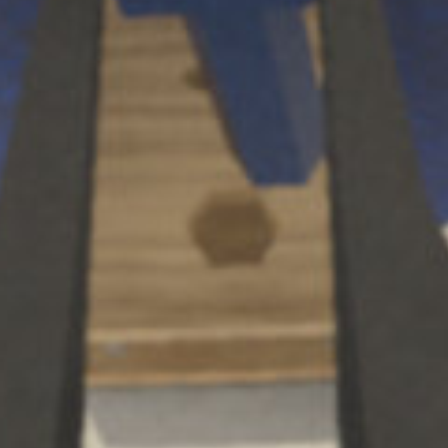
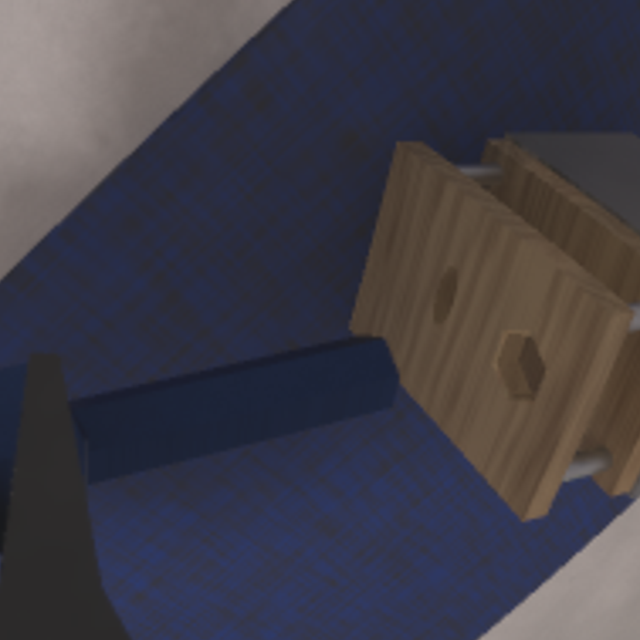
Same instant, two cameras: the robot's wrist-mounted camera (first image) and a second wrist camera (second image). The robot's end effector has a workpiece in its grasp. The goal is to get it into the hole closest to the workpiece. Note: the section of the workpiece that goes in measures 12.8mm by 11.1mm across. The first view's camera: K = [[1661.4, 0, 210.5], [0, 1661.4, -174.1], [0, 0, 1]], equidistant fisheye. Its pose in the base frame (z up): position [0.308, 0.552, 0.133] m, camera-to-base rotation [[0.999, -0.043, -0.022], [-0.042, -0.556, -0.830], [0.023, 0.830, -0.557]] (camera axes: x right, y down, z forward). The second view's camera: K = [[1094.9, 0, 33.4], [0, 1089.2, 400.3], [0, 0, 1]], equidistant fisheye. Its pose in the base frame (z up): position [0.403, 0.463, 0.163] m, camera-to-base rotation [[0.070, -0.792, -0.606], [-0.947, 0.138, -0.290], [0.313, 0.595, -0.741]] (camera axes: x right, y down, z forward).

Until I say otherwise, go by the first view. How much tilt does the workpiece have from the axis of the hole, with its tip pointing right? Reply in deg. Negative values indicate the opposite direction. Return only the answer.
+6
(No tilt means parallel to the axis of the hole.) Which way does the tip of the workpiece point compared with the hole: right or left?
Right
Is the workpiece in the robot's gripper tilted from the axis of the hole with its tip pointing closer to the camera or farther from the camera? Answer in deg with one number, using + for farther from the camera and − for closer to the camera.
-1
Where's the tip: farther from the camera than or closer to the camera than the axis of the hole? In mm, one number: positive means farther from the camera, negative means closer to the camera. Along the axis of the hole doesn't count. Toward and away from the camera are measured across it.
-2.9
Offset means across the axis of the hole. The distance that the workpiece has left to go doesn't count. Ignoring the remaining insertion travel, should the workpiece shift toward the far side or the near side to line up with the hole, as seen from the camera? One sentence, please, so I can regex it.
It should shift toward the far side.
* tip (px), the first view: (279, 145)
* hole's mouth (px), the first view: (233, 225)
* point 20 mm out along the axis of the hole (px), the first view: (229, 174)
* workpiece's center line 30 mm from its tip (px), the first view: (248, 36)
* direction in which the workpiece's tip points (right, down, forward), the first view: [0.15, 0.56, 0.82]
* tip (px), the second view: (378, 370)
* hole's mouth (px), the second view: (518, 366)
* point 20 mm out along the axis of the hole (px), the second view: (434, 380)
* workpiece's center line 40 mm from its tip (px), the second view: (145, 426)
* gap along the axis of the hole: 35.8 mm
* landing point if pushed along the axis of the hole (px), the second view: (539, 345)
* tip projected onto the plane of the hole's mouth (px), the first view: (280, 242)
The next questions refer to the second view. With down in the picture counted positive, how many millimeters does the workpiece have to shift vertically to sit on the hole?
3.1 mm
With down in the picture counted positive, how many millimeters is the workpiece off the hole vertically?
-3.1 mm
